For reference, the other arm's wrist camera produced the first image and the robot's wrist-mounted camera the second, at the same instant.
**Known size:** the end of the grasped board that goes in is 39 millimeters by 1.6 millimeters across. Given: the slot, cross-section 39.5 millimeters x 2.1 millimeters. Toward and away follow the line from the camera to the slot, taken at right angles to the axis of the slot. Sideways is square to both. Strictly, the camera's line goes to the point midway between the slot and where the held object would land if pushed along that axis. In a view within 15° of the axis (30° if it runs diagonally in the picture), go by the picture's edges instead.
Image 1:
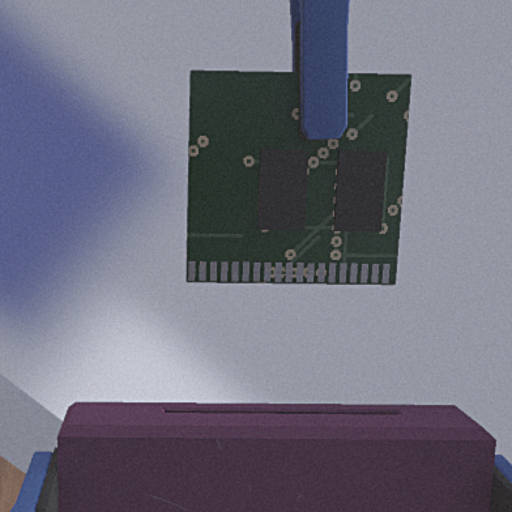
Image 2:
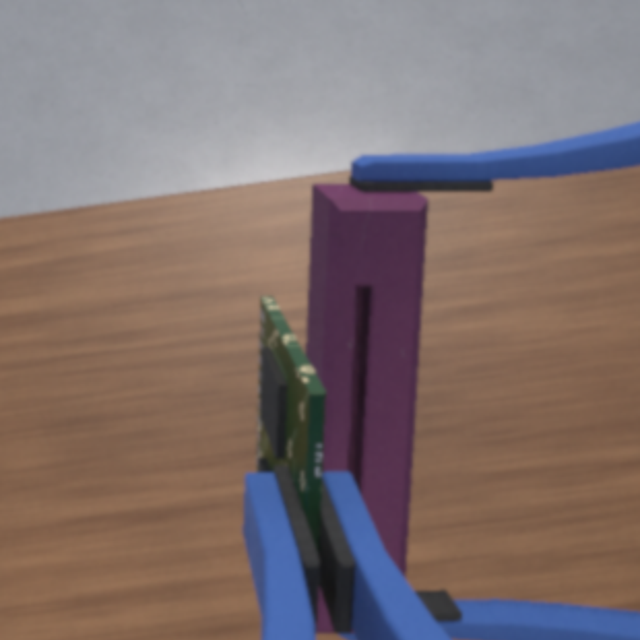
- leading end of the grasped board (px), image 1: x=290, y=283
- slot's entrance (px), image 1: x=281, y=410
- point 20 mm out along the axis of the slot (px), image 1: x=287, y=293
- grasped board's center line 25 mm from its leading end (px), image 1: x=297, y=145
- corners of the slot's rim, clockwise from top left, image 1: x=164, y=407, x=396, y=409, x=400, y=413, x=164, y=411
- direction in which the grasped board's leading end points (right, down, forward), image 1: [-0.02, 0.98, 0.20]
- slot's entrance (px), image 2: x=358, y=416
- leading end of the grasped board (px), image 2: x=262, y=440
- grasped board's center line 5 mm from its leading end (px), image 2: x=267, y=454
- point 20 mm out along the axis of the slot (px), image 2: x=390, y=468
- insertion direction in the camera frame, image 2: [-0.03, -0.20, 0.98]
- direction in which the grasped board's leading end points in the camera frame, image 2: [-0.03, -0.20, 0.98]
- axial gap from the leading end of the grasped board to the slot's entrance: 19.1 mm
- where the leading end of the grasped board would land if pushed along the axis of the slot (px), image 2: x=246, y=392
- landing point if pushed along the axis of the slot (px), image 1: x=285, y=382
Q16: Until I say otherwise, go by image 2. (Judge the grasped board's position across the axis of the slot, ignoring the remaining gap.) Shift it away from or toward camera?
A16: Away
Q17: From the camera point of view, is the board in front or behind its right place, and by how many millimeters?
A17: In front, 10.8 mm
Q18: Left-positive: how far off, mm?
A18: 13.6 mm
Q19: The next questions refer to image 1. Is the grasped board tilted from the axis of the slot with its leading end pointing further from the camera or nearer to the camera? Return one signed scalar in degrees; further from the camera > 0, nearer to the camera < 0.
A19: 0
